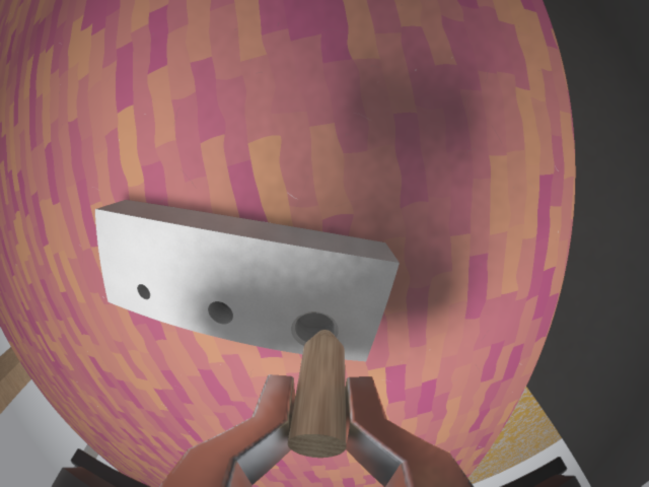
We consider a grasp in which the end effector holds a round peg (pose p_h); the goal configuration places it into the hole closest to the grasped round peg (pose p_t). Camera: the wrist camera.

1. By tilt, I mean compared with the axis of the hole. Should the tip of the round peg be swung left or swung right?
It should be swung left.
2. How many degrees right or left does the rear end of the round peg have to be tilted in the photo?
3° right.
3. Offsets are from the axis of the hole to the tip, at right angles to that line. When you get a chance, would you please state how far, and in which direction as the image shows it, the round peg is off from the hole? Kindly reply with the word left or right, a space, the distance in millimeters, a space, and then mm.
right 4.7 mm
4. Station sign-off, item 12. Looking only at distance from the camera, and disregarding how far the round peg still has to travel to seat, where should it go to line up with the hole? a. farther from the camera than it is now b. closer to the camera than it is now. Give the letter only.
b
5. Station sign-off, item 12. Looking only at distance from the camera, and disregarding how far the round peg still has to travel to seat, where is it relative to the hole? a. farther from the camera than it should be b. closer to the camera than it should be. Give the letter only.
a
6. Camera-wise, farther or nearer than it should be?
Farther
